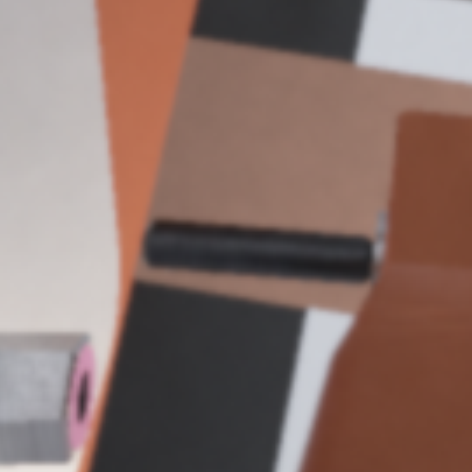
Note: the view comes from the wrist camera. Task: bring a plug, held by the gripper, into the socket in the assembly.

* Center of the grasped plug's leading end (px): x=145, y=242
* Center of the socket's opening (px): x=82, y=396
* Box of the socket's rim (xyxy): [75, 369, 89, 424]
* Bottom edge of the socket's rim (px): x=80, y=424
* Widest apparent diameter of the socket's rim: 55 px
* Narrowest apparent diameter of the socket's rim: 12 px
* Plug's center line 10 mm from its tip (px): x=273, y=252
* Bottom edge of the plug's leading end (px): x=142, y=260
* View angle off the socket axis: 78 deg
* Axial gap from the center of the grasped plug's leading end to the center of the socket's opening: 4.6 mm
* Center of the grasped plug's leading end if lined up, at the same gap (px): x=142, y=396
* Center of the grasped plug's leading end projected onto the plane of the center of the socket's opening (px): x=84, y=241
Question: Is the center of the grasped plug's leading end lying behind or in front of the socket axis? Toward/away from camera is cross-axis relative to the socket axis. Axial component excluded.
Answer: In front
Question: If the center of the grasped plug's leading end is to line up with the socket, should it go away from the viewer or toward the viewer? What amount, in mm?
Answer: 4.7 mm away
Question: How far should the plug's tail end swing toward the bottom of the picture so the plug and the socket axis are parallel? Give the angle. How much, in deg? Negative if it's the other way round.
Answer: -4
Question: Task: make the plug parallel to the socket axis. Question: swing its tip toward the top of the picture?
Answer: No
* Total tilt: 4 deg
